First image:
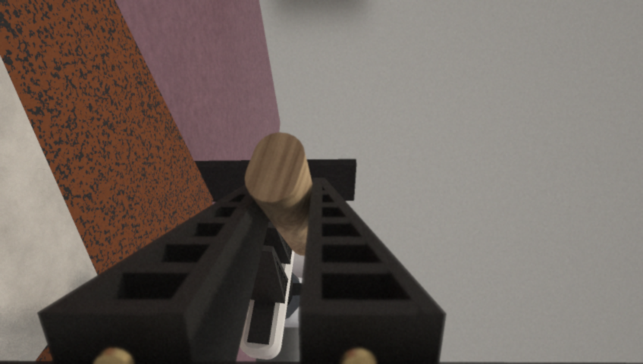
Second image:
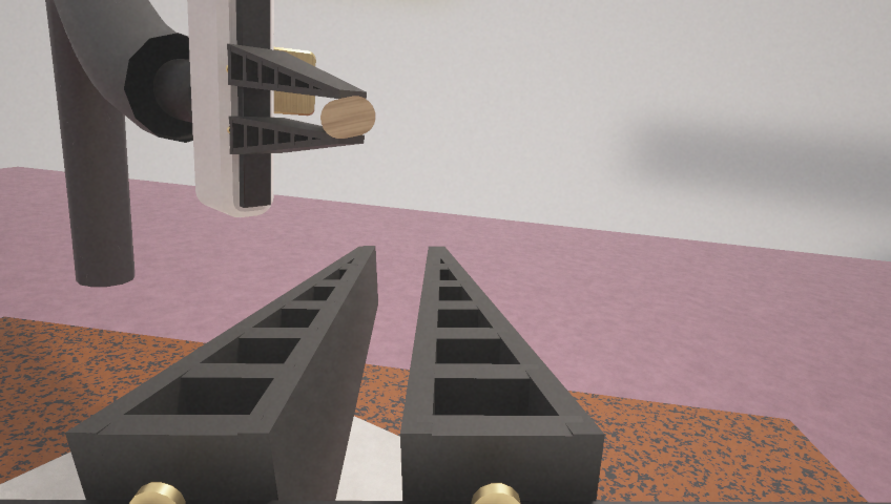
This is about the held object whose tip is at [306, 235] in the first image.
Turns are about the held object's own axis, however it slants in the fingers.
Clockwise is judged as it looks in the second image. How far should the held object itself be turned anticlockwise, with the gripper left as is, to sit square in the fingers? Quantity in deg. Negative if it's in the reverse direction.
-16
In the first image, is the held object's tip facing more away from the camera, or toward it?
Away
